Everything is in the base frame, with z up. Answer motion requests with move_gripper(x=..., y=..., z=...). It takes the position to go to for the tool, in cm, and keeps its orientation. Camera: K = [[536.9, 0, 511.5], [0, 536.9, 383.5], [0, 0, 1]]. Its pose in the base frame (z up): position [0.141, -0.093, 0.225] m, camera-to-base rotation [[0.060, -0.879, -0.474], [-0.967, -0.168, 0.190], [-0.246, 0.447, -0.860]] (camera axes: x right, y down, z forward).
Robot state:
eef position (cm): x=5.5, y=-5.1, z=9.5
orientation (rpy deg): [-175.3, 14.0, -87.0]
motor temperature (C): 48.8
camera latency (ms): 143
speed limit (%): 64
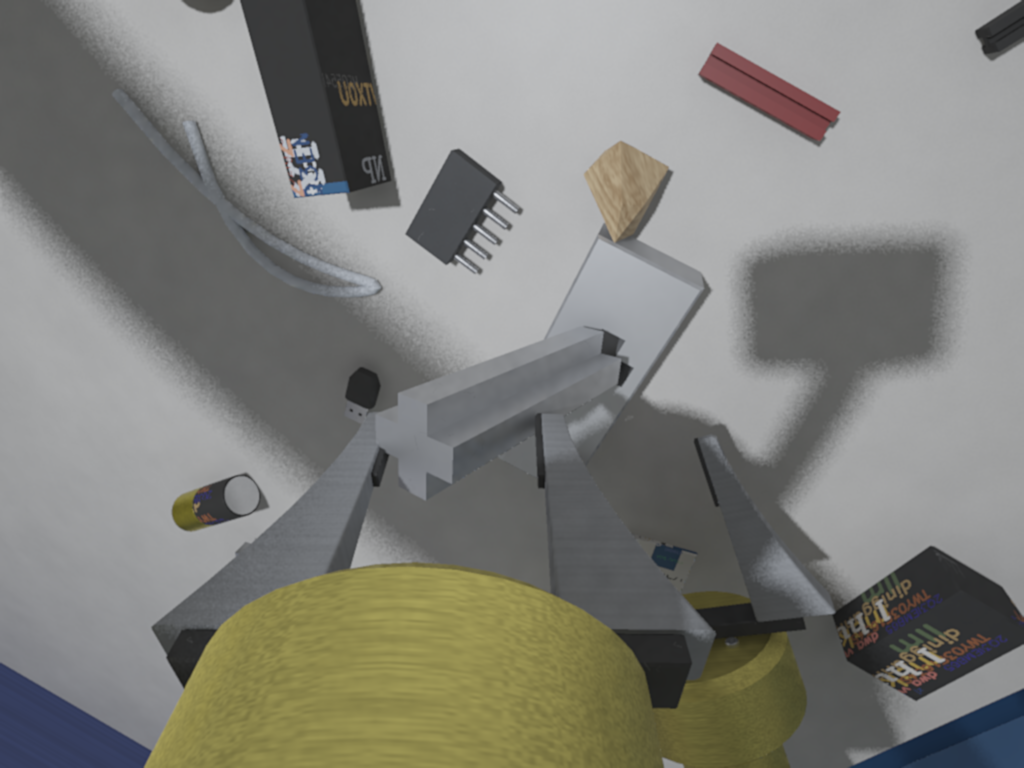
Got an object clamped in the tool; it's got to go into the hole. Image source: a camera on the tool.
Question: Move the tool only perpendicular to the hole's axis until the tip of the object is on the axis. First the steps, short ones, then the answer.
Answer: Now at x=5.5, y=-5.1, z=9.5
Move by x=-0.3, y=-0.4, z=0.0
x: 5.5 - 0.3 = 5.2
y: -5.1 - 0.4 = -5.5
z: 9.5 + 0.0 = 9.5
=> move_gripper(x=5.2, y=-5.5, z=9.5)
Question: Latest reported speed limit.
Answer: 64%
